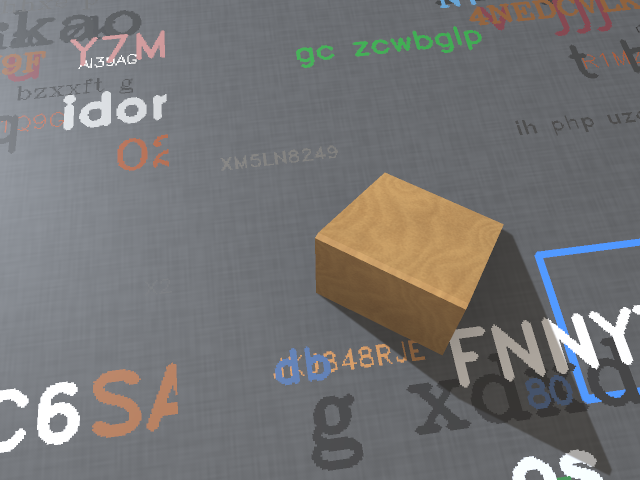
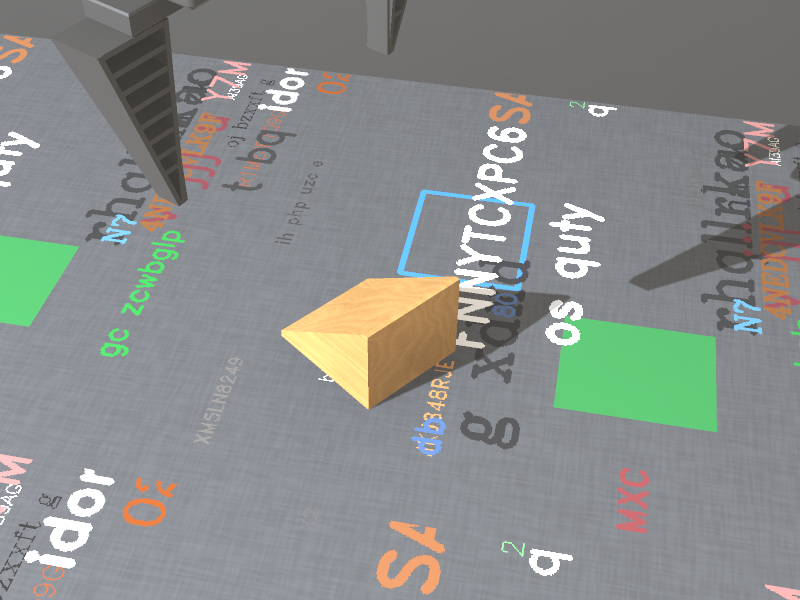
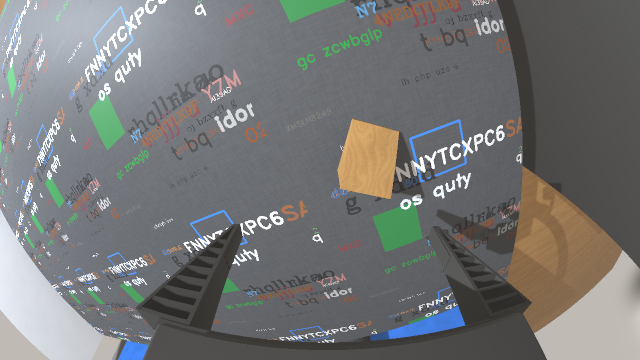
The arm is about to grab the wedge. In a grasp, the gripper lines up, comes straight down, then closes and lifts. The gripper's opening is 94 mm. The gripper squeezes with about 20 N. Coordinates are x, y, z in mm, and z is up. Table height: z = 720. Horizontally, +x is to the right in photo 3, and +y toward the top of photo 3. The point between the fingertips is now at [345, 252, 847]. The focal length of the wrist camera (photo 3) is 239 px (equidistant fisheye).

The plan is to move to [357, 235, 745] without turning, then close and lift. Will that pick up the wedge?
Yes.

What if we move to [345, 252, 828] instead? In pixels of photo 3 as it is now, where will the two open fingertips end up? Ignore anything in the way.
[250, 209] and [418, 211]

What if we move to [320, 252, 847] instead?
[198, 227] and [384, 234]
